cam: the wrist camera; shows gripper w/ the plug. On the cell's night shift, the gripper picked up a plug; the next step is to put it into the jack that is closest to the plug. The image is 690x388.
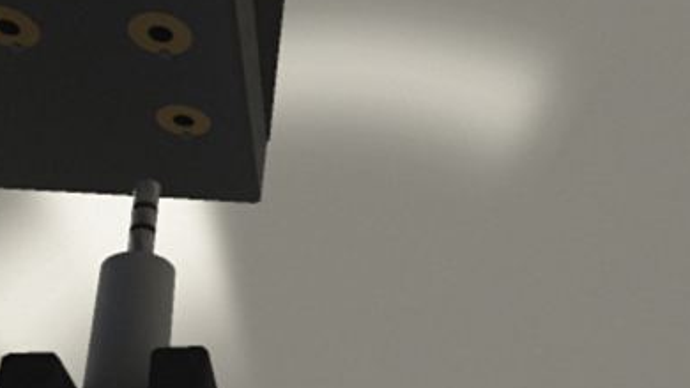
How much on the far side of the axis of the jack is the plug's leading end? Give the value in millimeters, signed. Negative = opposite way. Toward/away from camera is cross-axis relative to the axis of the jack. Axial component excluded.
+0.6
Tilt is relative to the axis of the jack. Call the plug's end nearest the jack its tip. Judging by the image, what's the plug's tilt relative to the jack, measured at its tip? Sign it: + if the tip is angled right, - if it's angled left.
-4°
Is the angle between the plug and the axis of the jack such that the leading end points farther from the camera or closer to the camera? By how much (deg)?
Farther, 11°
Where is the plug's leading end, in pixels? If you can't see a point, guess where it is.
(147, 184)
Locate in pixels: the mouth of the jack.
(160, 33)
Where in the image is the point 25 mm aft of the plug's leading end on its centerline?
(129, 351)
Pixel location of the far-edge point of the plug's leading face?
(146, 189)
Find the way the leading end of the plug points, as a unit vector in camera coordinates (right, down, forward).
[-0.03, -0.77, 0.63]
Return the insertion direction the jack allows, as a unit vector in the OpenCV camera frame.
[0.08, -0.87, 0.49]
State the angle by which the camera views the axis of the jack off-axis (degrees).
52°
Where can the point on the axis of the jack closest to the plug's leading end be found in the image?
(130, 178)
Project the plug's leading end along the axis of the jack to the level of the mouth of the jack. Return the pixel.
(175, 39)
